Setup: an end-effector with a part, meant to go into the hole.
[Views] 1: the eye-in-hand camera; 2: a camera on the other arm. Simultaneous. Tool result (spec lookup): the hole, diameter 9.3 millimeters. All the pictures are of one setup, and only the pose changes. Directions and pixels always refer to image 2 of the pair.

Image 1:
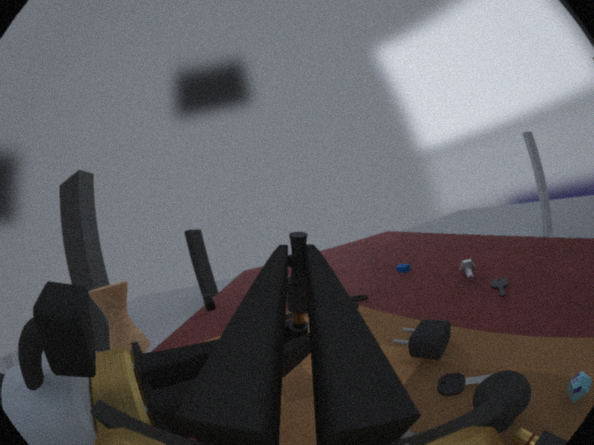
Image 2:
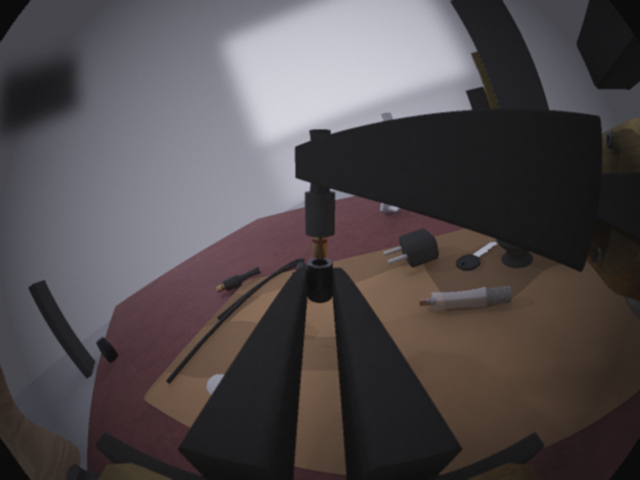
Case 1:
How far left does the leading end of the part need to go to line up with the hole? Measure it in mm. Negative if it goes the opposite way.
0.0
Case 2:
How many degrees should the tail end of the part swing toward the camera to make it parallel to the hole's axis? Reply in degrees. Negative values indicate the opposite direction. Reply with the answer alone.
0.0
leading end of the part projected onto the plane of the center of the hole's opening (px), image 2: x=319, y=262
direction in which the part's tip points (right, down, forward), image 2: [0.00, 0.95, 0.31]
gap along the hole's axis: 3.7 mm

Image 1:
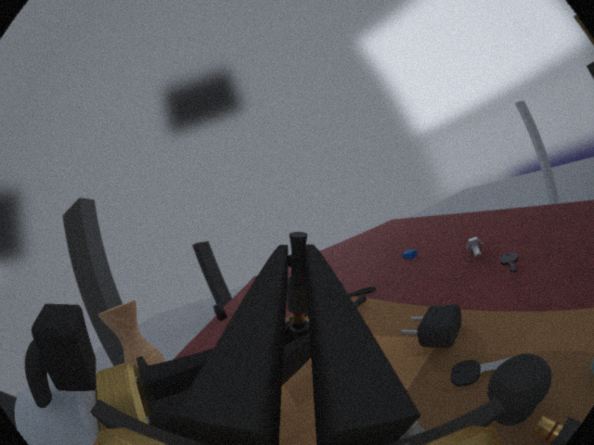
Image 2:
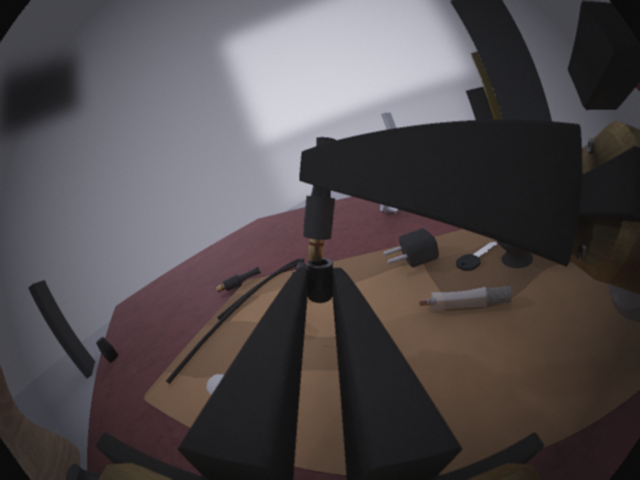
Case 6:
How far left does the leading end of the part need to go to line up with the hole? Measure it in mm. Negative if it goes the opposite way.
-2.9
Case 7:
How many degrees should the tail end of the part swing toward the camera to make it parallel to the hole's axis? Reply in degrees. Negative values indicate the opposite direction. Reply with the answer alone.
5.2
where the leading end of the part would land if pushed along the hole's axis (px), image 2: x=315, y=260
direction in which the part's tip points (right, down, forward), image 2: [-0.09, 0.97, 0.22]
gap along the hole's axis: 0.7 mm

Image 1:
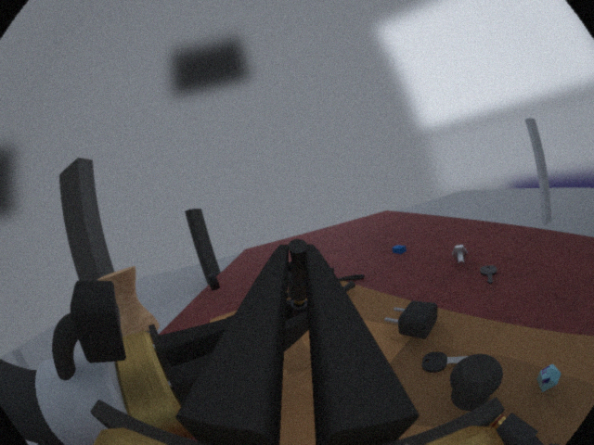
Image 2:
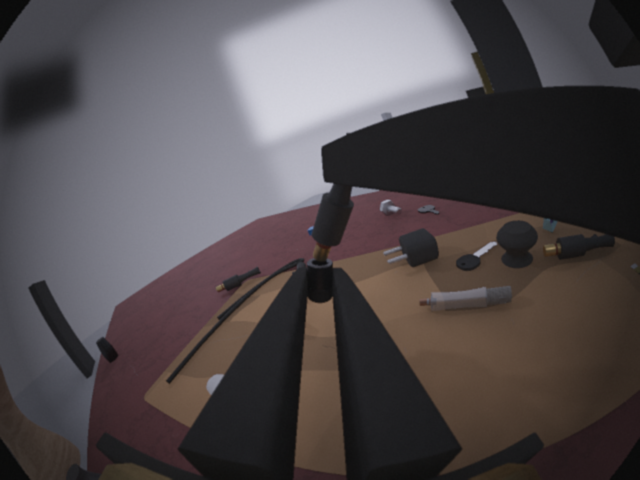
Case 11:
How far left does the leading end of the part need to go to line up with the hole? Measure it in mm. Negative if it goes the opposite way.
0.0
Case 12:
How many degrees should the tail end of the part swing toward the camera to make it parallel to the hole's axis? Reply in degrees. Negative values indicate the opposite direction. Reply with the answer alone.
-15.4
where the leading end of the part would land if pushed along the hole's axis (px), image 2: x=319, y=262
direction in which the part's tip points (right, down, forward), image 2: [-0.25, 0.81, 0.53]
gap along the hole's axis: 3.3 mm

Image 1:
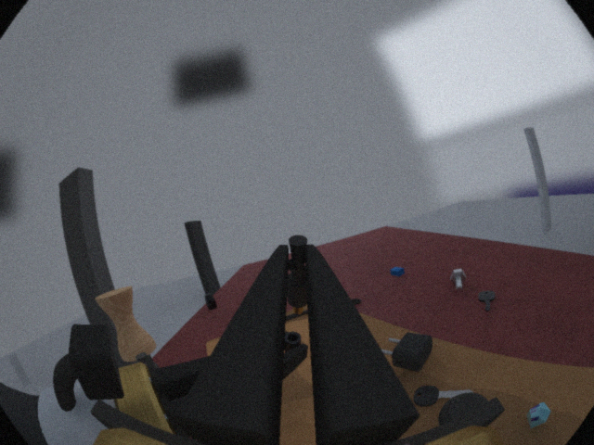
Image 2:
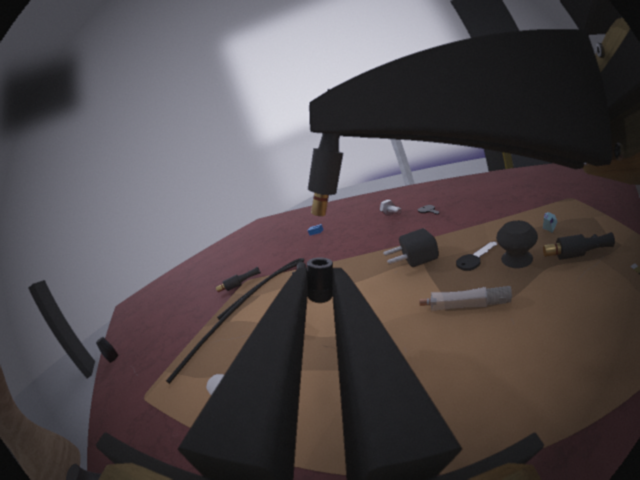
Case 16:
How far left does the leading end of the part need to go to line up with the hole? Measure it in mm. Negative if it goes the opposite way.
-0.9
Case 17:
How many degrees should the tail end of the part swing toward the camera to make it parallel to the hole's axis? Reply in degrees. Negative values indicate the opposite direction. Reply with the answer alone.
-8.3
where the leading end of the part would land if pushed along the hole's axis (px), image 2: x=318, y=257
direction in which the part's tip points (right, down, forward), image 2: [-0.15, 0.89, 0.44]
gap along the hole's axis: 27.1 mm

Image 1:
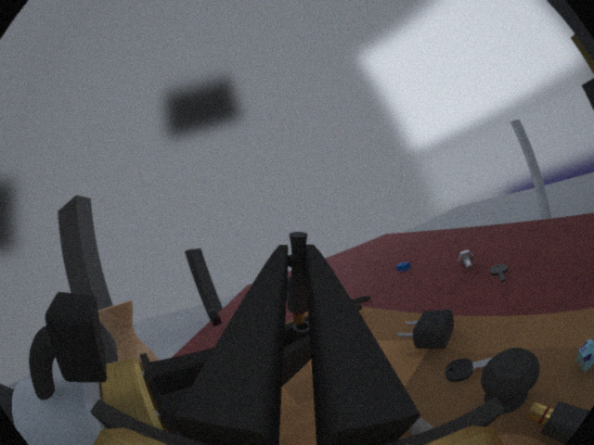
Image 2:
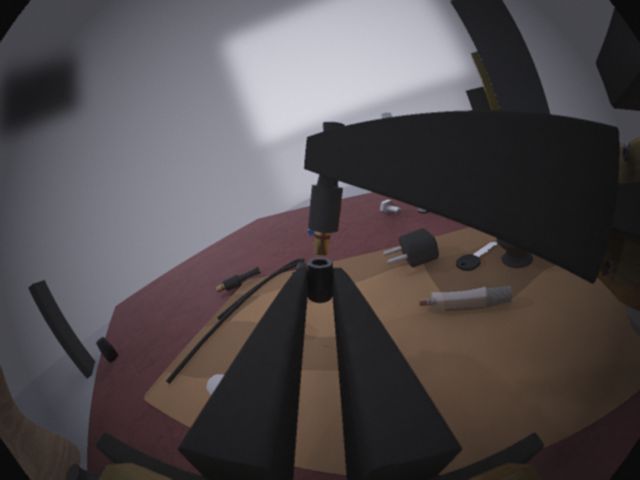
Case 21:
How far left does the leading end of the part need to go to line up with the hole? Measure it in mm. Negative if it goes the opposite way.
0.4
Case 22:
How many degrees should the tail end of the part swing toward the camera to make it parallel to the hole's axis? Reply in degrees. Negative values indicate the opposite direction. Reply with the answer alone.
1.0
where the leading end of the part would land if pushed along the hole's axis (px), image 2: x=320, y=264
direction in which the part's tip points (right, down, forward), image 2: [-0.10, 0.95, 0.29]
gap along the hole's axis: 7.3 mm

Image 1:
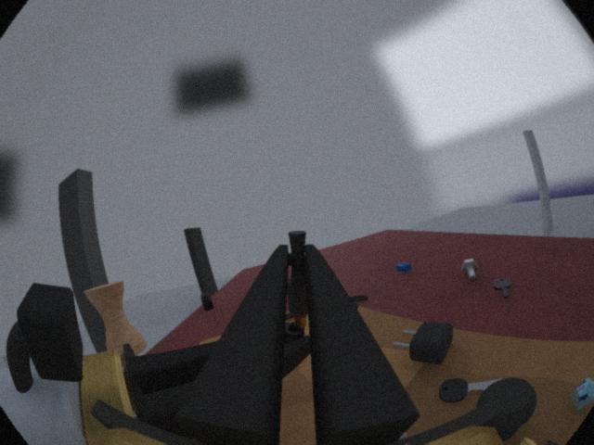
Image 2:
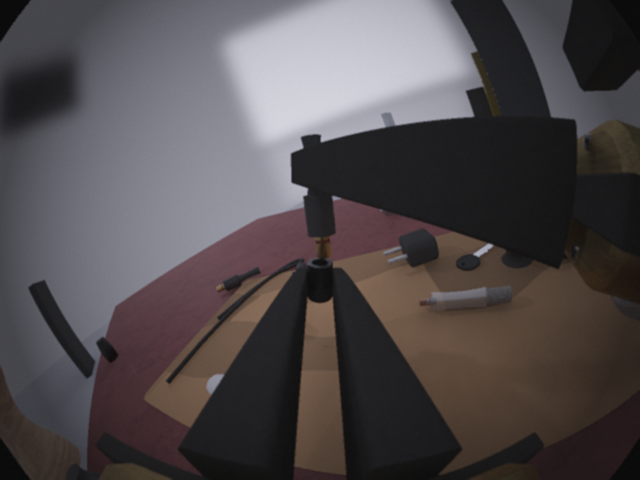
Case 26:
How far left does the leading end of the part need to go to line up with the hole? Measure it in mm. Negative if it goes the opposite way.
2.6
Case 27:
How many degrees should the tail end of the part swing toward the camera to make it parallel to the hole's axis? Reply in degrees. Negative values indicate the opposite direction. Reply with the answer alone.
3.5
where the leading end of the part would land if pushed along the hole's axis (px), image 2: x=324, y=259
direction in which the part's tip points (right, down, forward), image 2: [0.11, 0.96, 0.25]
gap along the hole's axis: 2.1 mm
